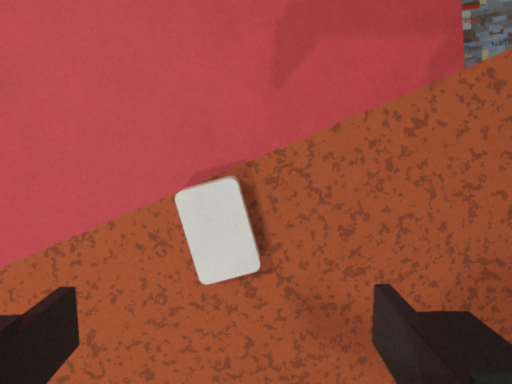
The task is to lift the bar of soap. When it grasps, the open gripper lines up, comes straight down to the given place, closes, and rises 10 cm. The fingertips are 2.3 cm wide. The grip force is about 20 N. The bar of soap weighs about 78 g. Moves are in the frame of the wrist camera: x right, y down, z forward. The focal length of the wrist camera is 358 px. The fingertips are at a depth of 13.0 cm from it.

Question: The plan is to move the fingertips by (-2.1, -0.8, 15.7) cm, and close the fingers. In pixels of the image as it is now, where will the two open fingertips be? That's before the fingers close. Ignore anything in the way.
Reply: (149, 237) and (281, 237)

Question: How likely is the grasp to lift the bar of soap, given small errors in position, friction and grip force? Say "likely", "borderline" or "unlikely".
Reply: unlikely
